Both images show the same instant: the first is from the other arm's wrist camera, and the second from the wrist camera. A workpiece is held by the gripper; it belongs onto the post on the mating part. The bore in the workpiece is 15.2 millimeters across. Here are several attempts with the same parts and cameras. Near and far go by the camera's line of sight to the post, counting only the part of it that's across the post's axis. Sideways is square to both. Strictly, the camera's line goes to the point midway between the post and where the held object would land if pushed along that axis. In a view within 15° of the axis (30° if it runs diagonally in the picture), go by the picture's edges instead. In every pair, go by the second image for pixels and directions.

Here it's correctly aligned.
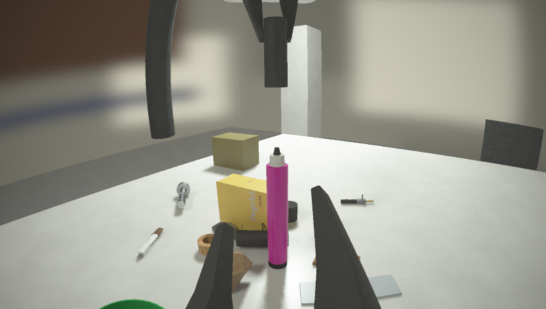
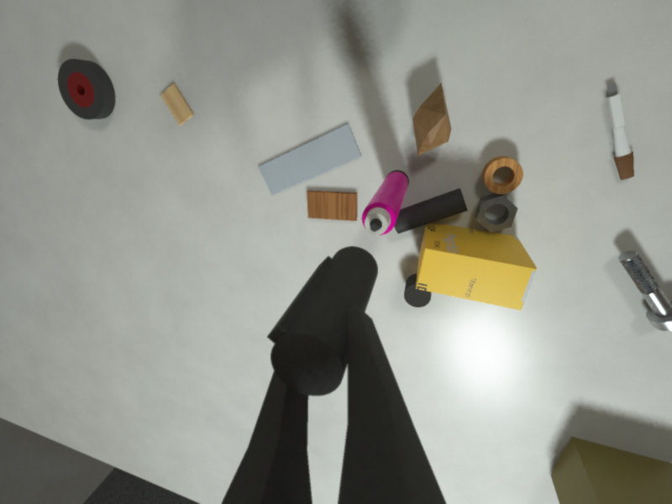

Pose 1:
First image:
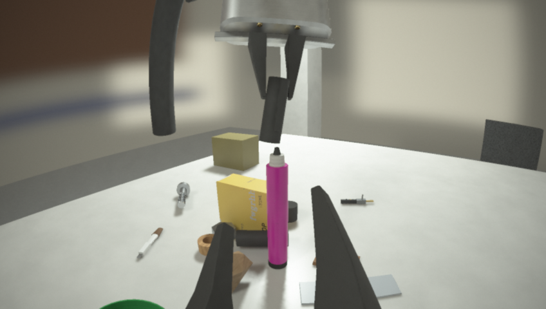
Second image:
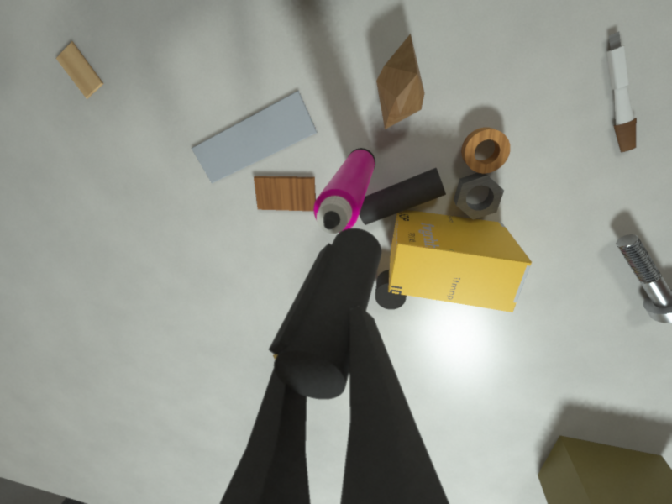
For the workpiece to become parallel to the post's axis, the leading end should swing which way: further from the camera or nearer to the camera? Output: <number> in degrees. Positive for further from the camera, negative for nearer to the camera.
11
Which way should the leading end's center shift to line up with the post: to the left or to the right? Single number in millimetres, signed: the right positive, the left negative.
-13.1
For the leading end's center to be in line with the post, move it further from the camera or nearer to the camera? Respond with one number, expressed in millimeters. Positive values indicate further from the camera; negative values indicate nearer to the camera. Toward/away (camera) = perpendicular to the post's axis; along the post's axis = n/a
-4.4
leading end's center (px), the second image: [356, 249]

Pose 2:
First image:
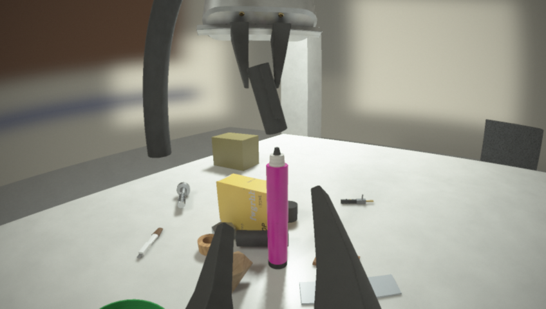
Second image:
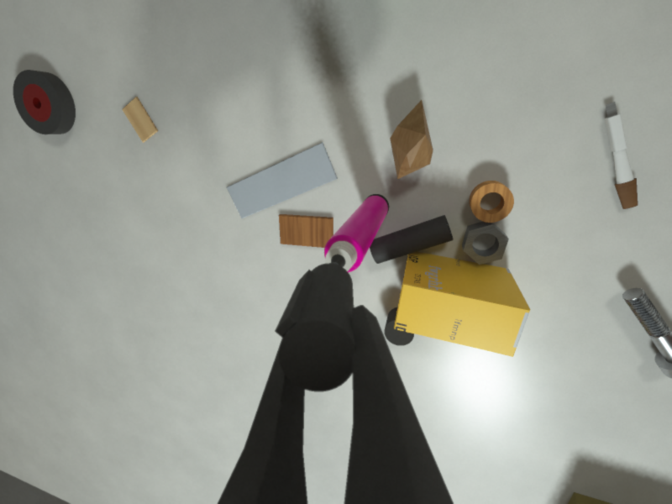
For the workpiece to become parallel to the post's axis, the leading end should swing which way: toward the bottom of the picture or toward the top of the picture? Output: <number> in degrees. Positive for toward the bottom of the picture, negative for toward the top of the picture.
-8
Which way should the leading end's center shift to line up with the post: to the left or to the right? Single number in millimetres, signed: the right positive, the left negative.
-1.3
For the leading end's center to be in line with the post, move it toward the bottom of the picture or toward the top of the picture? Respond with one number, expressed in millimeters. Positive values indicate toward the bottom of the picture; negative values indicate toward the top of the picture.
-2.9
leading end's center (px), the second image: [329, 285]

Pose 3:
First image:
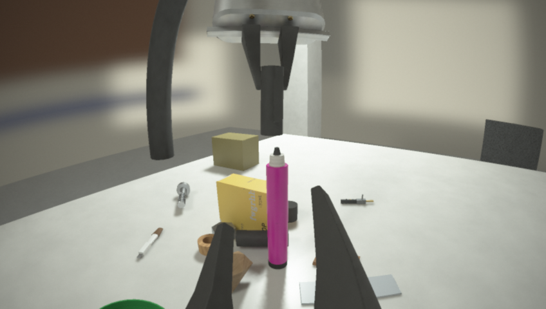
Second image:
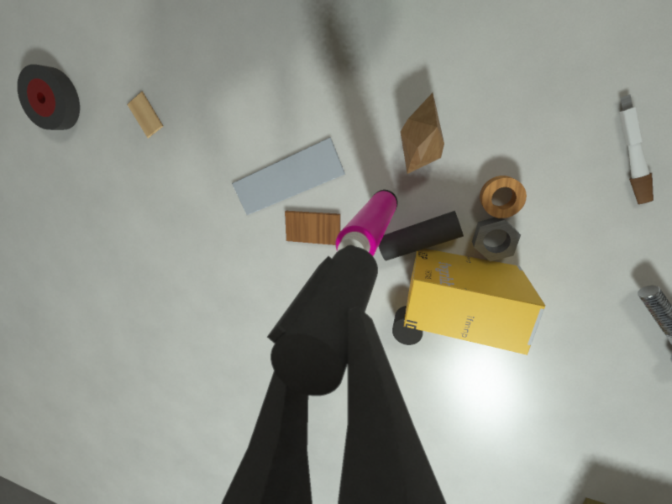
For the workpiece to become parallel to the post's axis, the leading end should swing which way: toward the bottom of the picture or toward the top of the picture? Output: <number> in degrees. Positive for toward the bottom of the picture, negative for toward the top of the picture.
4
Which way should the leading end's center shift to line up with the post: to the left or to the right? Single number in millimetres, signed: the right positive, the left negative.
-4.9
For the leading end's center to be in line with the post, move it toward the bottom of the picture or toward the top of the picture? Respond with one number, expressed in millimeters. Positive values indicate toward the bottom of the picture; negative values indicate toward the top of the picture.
-0.6
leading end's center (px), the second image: [354, 268]

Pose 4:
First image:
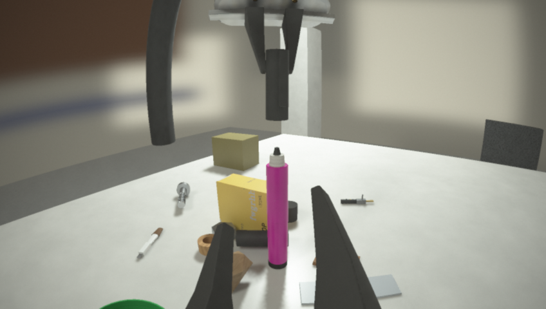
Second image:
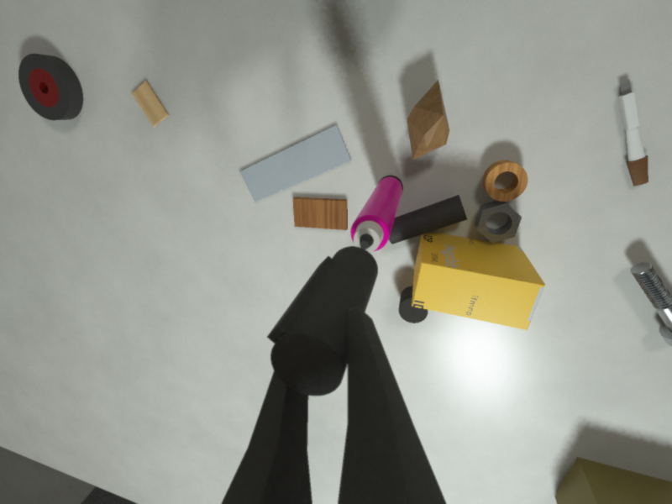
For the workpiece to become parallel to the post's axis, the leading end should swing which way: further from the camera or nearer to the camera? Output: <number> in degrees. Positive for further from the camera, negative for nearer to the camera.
0
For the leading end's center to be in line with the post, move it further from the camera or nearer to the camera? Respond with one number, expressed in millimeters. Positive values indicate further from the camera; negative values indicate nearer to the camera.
-0.5
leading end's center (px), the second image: [354, 268]
